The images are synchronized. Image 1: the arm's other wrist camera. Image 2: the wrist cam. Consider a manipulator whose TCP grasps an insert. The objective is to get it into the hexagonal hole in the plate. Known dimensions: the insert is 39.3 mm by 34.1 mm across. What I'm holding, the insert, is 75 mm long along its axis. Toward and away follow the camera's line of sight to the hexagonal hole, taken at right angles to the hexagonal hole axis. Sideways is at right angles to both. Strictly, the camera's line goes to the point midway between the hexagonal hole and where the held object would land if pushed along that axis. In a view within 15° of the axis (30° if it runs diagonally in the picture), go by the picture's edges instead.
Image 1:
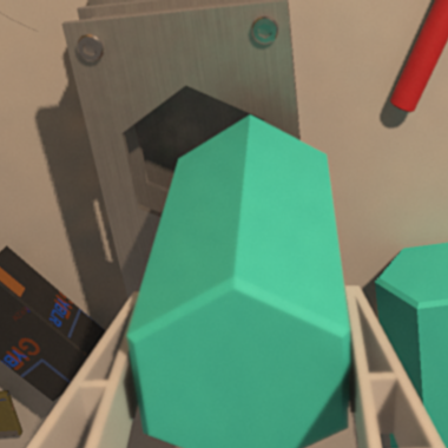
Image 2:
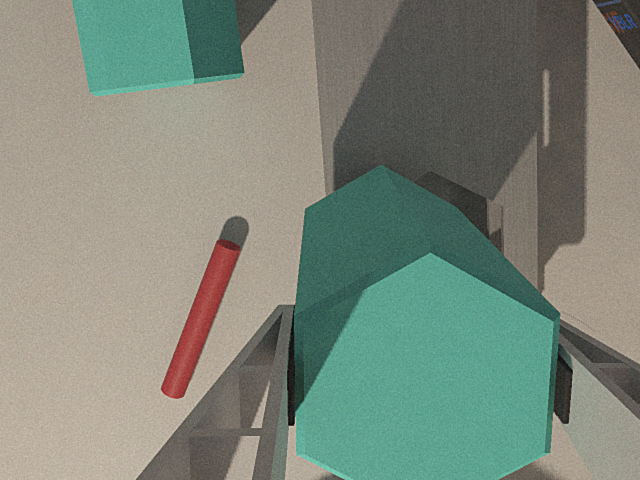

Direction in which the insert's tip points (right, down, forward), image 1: [0.00, -0.54, 0.84]
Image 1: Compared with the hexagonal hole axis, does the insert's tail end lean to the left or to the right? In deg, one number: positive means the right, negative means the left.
0.0
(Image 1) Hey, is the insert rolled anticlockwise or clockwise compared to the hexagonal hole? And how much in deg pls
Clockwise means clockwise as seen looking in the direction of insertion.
Clockwise, 3.8°
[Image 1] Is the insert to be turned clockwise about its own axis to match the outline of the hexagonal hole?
No
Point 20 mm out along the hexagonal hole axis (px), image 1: (191, 199)
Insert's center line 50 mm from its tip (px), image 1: (247, 305)
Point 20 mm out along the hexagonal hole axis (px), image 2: (447, 274)
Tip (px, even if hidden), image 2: (379, 249)
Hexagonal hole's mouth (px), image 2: (433, 251)
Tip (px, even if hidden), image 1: (254, 194)
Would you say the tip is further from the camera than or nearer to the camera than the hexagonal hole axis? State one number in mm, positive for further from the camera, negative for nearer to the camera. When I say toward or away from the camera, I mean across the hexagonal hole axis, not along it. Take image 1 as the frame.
0.4
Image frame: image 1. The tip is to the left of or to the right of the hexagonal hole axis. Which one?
Right
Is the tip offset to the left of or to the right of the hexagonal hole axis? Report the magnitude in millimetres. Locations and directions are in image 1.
Right, 14.3 mm
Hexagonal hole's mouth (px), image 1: (199, 165)
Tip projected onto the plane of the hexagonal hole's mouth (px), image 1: (256, 176)
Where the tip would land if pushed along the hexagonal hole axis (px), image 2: (376, 238)
